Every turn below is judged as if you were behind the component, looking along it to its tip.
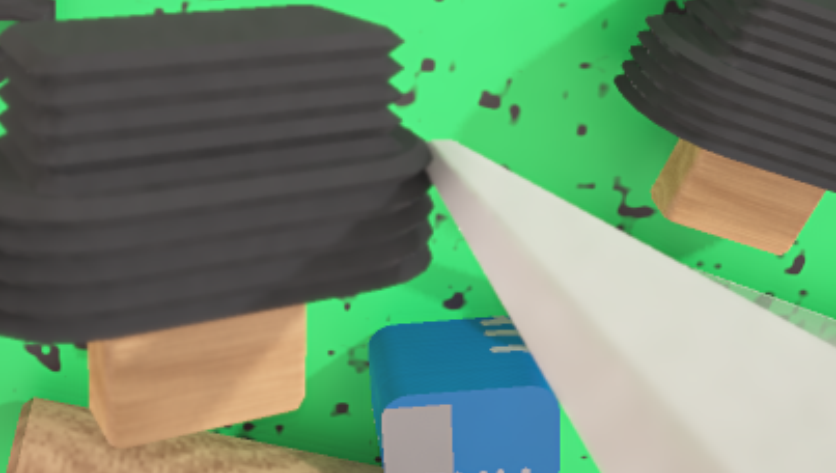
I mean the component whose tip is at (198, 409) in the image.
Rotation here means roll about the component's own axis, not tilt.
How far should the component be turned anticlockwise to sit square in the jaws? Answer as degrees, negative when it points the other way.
-22

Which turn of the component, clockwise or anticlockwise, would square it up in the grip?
clockwise
